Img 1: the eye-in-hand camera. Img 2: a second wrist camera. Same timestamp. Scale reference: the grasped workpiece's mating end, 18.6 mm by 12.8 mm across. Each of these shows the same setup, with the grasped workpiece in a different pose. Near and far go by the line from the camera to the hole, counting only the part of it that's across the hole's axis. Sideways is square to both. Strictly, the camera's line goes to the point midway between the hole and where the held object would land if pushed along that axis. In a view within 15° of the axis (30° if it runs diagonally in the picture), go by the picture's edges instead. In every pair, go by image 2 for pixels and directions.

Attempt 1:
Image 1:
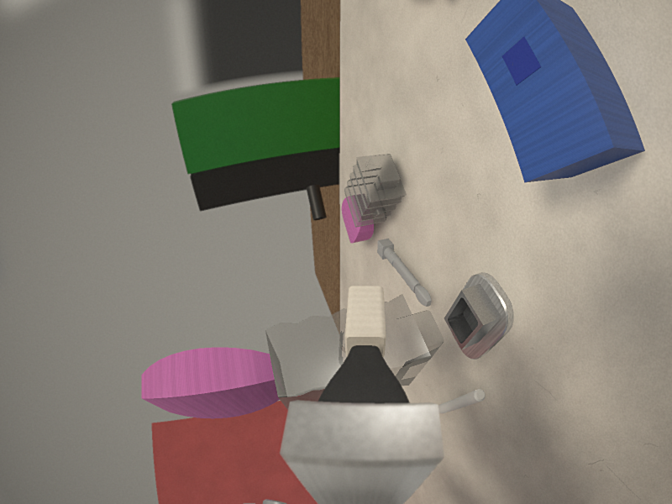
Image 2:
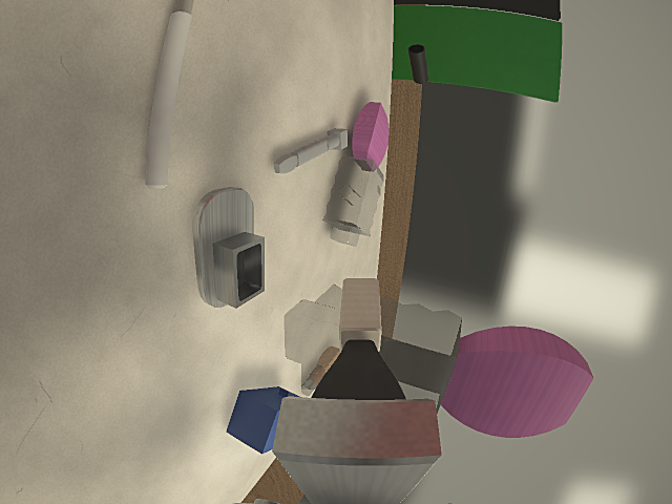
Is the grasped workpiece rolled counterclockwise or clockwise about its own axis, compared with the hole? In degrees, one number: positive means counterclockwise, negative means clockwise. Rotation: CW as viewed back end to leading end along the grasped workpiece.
-1
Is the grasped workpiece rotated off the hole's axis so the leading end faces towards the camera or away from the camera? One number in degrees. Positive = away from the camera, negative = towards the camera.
-1
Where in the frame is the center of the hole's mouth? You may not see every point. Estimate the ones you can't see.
(250, 272)
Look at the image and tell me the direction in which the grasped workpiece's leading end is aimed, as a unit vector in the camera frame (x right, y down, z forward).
[-0.92, -0.18, 0.35]

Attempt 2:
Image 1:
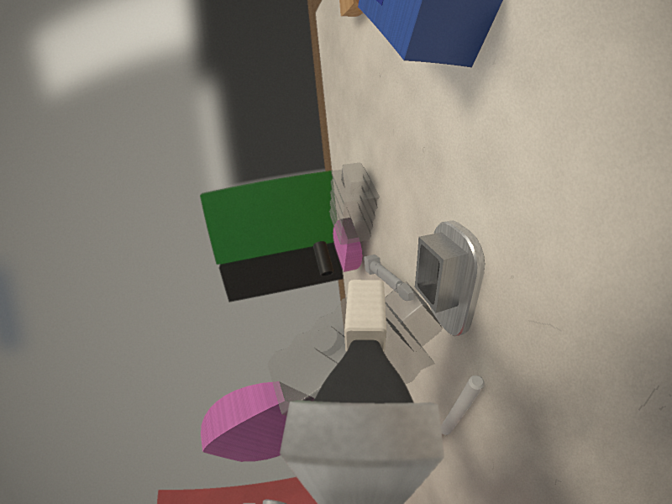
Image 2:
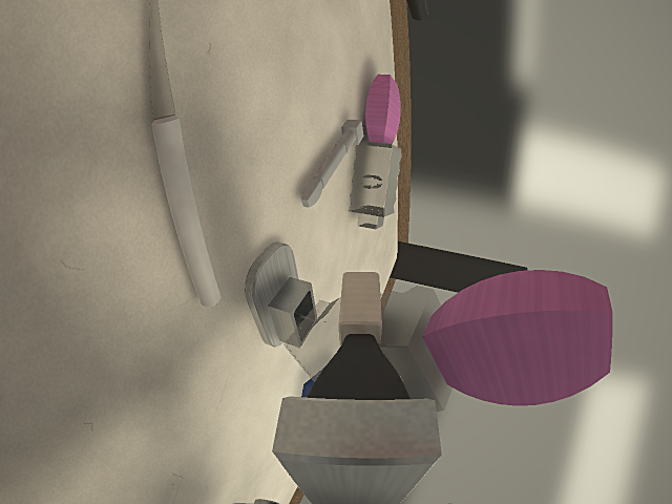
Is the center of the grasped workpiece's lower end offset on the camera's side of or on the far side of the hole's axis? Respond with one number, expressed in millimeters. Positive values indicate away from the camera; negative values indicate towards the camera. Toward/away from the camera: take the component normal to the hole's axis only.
-8
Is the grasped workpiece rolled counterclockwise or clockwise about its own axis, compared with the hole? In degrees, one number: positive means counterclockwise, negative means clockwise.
-4
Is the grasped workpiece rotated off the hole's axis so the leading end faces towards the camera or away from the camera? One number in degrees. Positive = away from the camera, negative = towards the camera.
29
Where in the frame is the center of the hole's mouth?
(305, 316)
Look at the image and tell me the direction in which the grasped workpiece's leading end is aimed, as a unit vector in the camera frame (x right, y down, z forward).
[-0.73, 0.21, 0.65]

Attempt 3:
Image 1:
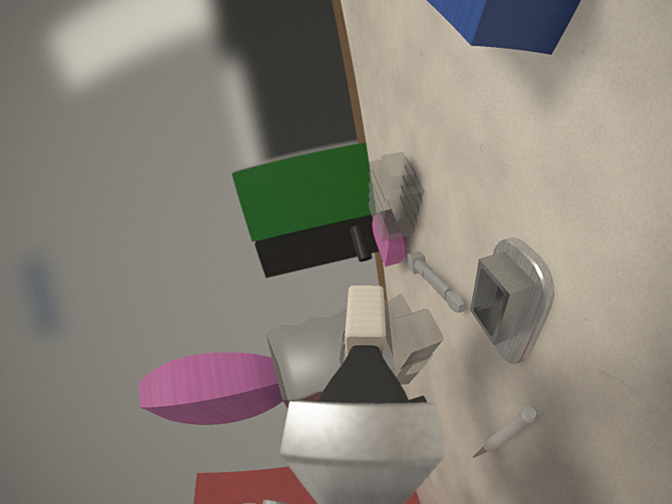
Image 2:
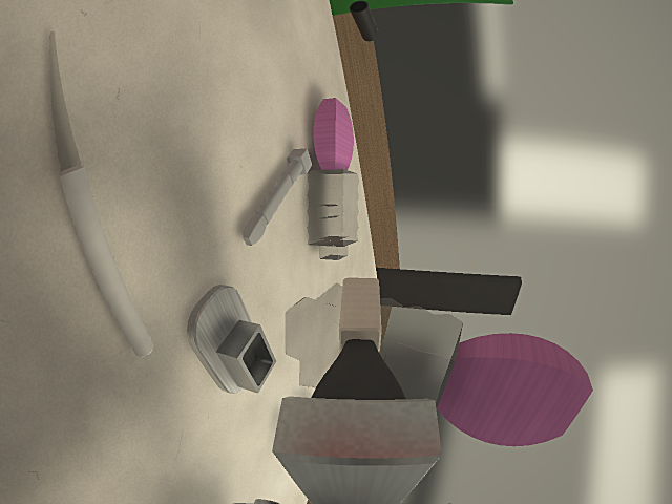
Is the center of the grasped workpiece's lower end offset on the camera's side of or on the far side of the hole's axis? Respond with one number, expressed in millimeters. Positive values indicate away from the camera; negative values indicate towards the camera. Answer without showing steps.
-9
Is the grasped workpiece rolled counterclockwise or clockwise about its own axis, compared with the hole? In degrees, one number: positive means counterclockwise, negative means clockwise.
-16
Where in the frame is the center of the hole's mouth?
(258, 360)
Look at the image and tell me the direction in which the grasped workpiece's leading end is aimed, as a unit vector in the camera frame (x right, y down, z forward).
[-0.90, -0.22, 0.39]
